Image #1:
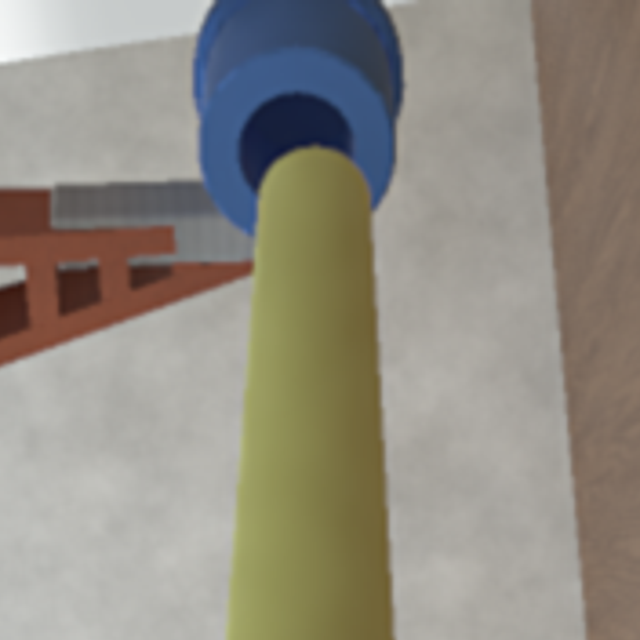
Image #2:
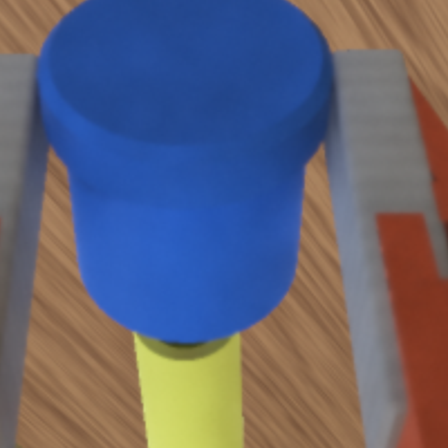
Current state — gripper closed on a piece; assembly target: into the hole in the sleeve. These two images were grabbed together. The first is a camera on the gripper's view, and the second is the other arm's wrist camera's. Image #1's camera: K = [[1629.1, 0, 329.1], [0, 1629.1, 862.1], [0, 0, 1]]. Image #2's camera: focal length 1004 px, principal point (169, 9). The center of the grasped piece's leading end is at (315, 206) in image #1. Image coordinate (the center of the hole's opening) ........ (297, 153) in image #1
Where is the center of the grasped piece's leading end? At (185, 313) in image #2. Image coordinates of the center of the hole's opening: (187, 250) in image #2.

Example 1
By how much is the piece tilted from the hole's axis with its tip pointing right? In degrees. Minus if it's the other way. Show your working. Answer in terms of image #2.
Tip at (185, 313)
20 mm back along its center line: (194, 424)
If it were straight, that would be at (187, 423)
The difference has a component of 7.0 px right
At about 8.83 px/mm, that's 7.0 / 8.83 = 0.8 mm
Its tail end leans asin(0.8 / 20) = 2° that way, so its tip points left
So: -2
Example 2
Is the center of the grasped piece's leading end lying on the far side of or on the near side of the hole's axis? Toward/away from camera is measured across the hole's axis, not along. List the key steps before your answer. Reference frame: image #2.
Image #2: tip at (185, 313), hole at (187, 250)
Image #1: tip at (315, 206), hole at (297, 153)
Let g be the gap along the axis, d the offset away from image #2's camera, and s the offset to the right in image #2
s ≈ -0.3 mm
In image #2 it looks 6.2 mm out along the axis: 0.64 g - 0.77 d = 6.2
In image #1 it looks 1.8 mm across the axis (right is positive): 1.0 d - 0.01 s = 1.8
Solving: g = 11.8 mm, d = 1.8 mm
So: far side
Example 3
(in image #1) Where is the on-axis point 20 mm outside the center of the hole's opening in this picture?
(295, 240)
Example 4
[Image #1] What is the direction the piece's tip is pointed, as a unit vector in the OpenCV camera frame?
[0.00, -0.68, 0.73]
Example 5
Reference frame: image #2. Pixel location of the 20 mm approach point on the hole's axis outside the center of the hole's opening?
(189, 376)
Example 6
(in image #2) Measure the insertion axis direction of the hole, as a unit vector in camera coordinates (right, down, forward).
[-0.02, -0.80, -0.60]
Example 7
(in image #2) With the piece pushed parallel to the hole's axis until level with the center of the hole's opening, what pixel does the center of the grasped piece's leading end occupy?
(184, 235)
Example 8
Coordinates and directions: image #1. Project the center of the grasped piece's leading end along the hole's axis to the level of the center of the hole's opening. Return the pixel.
(315, 156)
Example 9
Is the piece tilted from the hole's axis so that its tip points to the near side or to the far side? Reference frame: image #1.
far side
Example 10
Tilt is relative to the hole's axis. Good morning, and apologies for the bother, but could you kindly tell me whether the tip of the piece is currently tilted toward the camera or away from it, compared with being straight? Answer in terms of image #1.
Away
